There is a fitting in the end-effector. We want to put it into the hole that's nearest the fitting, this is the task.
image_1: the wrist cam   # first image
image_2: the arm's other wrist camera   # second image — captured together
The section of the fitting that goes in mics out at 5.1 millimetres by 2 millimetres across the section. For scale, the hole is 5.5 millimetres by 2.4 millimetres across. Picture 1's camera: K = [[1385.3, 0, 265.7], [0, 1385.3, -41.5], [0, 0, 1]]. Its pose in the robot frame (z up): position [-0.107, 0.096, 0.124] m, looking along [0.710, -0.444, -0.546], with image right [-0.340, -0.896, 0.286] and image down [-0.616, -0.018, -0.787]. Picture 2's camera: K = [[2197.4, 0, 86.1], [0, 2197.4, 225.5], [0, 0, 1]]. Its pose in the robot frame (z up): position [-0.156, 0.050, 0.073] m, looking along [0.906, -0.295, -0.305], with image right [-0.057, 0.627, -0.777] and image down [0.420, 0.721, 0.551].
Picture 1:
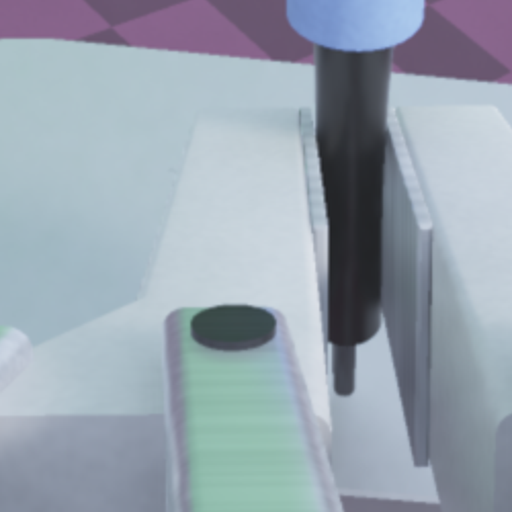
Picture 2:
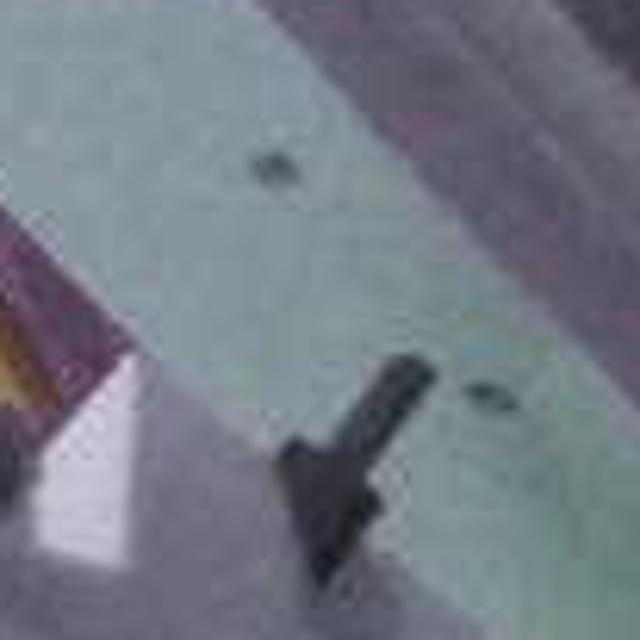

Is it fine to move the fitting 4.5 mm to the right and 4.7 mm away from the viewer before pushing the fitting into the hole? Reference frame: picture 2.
No. Swing the fitting's back end 4.4° to the left and 7.4° toward the viewer, pivoting on its leading end. Then make that move, and guide it straight in.
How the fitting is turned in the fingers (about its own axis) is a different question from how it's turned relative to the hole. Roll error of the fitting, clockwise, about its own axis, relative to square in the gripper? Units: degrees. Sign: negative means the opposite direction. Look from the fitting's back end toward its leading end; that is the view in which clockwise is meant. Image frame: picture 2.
0.0
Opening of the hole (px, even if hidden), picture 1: [279, 366]
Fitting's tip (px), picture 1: [343, 377]
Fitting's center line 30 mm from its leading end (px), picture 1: [351, 114]
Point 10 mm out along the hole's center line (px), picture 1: [291, 295]
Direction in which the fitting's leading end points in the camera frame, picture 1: [0.00, 0.88, 0.48]
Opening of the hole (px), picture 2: [491, 398]
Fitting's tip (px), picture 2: [416, 363]
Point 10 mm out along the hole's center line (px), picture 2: [385, 522]
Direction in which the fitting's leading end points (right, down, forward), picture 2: [0.61, -0.78, 0.18]
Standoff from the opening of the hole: 3.1 mm
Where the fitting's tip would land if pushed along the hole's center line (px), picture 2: [449, 325]
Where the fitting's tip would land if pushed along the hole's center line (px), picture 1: [338, 398]
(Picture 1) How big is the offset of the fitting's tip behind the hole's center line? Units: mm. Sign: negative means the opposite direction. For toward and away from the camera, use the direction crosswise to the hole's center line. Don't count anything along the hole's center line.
-2.2
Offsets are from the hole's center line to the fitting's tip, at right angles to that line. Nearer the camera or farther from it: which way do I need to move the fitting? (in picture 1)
Farther from it.
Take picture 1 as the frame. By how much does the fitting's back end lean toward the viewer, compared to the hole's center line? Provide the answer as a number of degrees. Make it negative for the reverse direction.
-4.6
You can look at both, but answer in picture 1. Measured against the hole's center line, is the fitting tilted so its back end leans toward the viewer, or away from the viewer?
Away
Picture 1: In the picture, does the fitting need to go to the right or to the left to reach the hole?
It needs to go to the left.
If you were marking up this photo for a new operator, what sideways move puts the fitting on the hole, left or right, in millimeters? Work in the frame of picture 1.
Left, 6.1 mm
